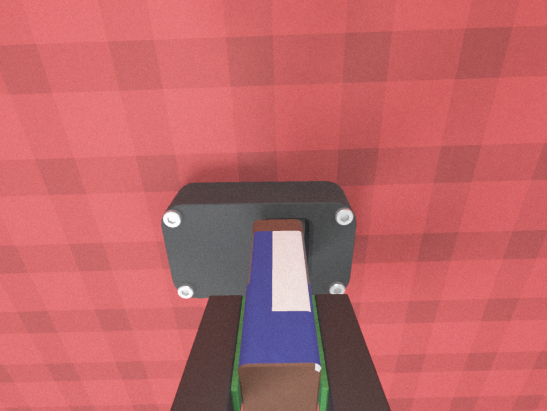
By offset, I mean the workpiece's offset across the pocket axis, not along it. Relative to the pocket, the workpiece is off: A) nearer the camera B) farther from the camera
A

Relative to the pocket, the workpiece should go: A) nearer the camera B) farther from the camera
B

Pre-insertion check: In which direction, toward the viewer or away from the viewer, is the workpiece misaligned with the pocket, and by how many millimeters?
Toward the viewer, 5.5 mm

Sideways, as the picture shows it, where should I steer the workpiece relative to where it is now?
Further right

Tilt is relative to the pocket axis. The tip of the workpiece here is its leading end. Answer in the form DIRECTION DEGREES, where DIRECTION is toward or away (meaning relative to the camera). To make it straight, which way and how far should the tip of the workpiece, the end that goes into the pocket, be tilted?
away 4

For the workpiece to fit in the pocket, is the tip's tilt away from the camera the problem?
No
